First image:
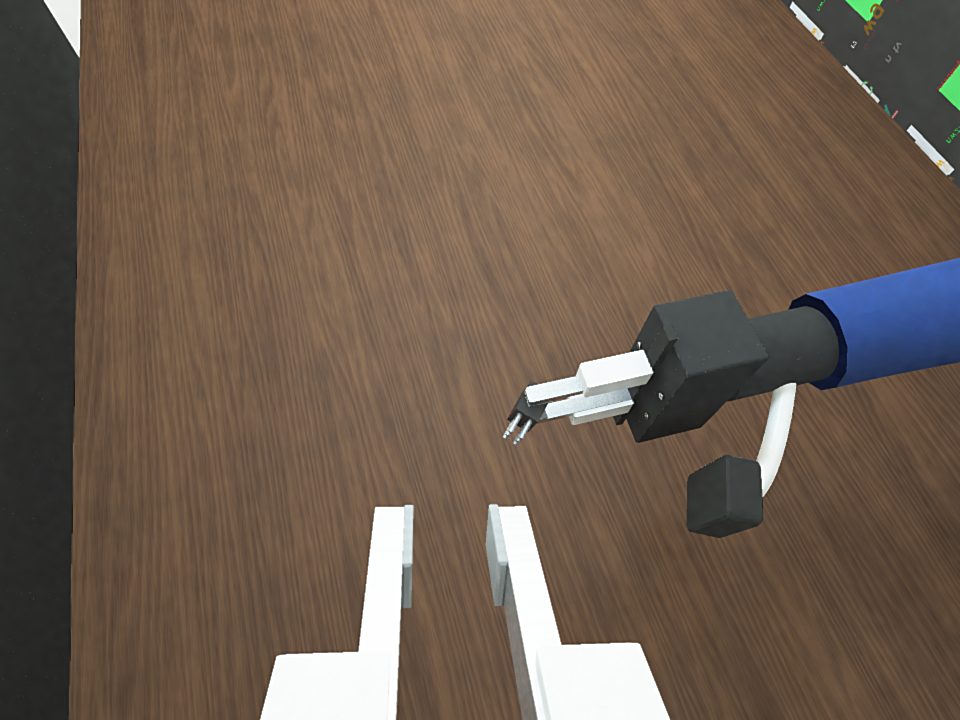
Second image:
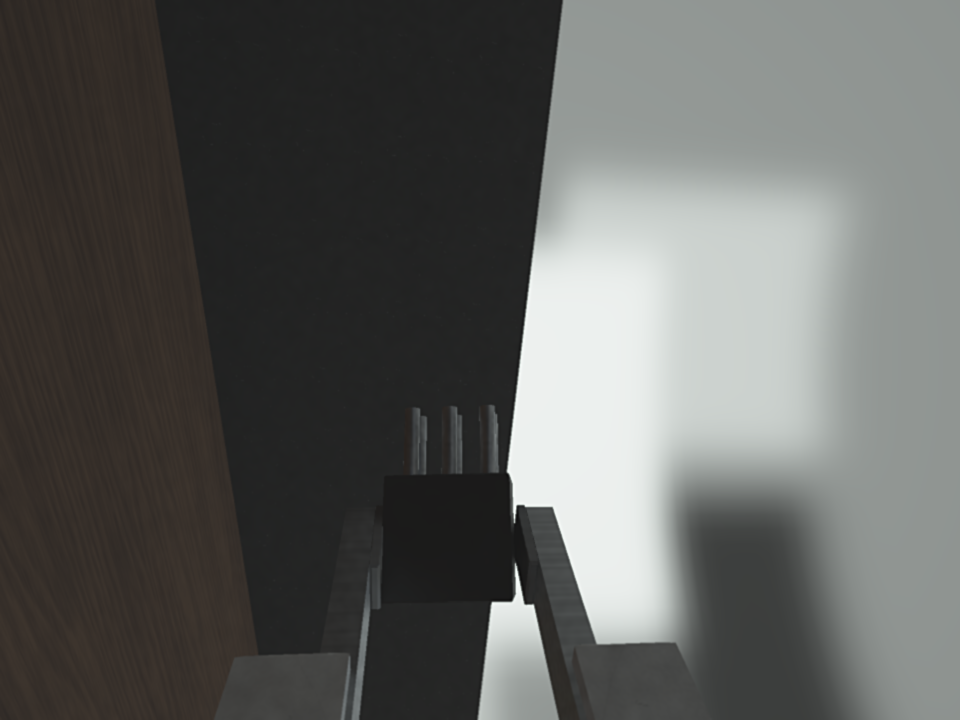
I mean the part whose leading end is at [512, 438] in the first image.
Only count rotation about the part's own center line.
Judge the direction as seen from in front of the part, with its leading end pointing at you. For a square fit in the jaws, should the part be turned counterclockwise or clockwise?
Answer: Counterclockwise
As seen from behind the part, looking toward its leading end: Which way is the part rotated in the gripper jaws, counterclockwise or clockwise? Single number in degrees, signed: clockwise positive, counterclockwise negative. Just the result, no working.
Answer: -12
